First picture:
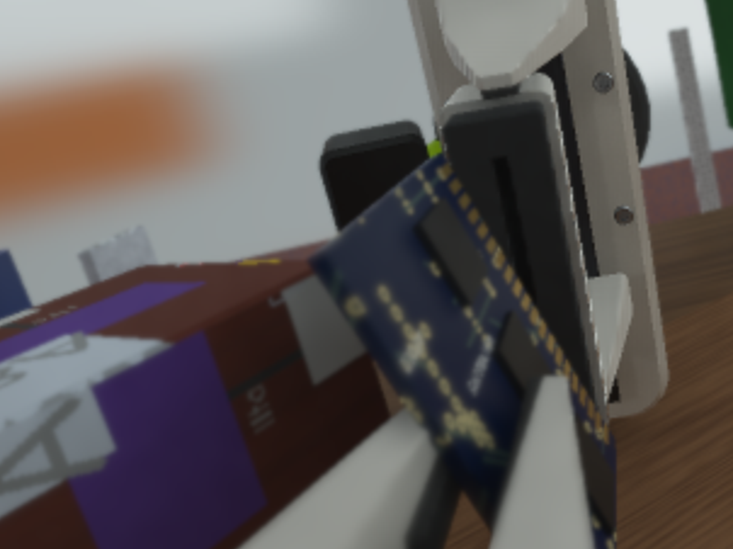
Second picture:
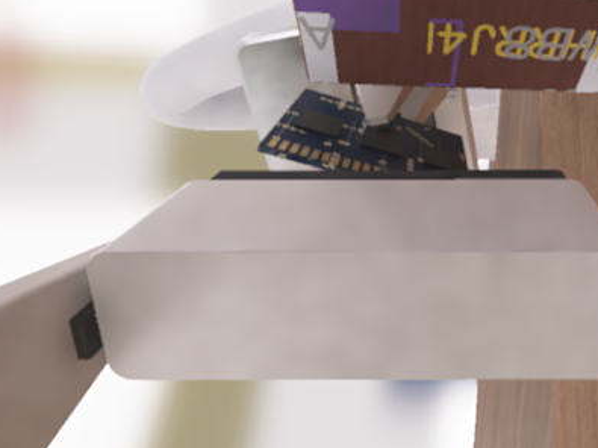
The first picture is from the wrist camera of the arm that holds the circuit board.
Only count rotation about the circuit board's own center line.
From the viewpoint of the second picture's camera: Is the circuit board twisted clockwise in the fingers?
Yes
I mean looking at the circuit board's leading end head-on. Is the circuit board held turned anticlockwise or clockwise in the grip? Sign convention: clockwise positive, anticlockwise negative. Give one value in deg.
29
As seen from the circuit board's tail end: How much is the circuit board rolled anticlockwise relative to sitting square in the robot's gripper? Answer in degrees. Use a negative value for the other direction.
29
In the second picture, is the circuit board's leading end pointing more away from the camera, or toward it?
Toward
